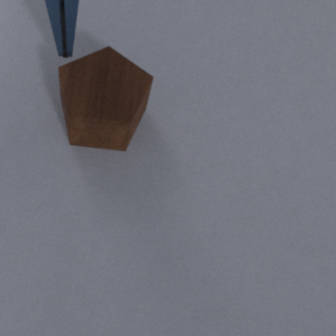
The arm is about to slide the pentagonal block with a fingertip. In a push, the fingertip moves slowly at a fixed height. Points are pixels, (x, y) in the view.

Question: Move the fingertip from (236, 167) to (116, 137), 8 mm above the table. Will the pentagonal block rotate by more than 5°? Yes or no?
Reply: Yes
